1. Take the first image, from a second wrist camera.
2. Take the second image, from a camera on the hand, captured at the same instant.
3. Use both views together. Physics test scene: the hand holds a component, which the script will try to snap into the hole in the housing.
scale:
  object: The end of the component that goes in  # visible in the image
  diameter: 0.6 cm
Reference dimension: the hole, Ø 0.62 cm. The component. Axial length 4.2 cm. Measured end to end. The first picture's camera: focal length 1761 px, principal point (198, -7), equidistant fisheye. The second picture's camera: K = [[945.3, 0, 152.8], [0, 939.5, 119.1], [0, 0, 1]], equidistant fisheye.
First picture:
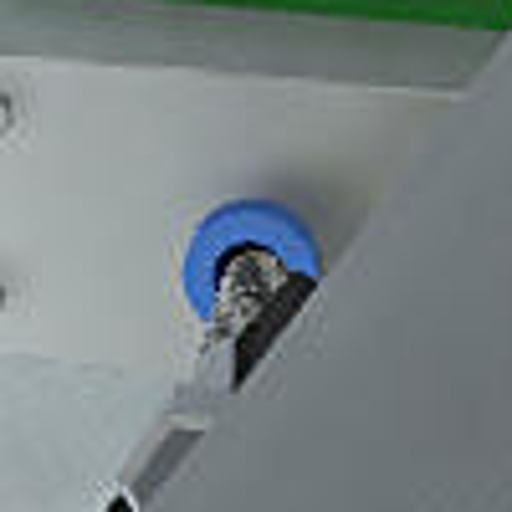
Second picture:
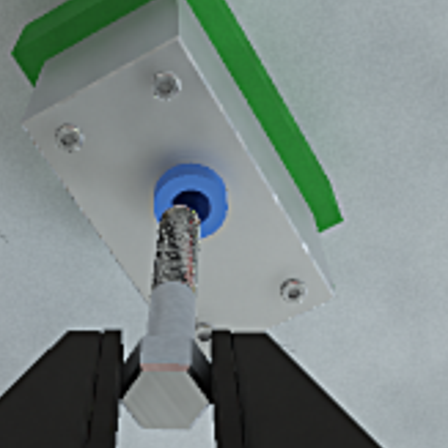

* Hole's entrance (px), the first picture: (249, 277)
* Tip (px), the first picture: (259, 285)
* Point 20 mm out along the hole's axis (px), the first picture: (220, 364)
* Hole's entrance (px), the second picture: (190, 208)
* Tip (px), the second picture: (179, 222)
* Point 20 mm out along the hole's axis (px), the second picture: (193, 276)
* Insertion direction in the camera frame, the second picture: [0.02, -0.37, 0.93]
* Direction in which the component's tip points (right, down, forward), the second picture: [0.06, -0.37, 0.93]
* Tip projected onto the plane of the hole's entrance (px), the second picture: (179, 205)
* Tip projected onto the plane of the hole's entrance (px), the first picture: (265, 264)
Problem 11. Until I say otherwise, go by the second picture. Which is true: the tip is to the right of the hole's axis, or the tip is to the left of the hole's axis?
Left
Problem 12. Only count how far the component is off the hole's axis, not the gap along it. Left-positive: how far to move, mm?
-1.7 mm
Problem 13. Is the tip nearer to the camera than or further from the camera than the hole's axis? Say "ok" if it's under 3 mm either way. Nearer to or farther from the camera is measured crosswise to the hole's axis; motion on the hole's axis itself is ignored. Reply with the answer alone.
ok
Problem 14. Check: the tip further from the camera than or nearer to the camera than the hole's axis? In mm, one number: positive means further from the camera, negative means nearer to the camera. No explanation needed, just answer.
-0.5
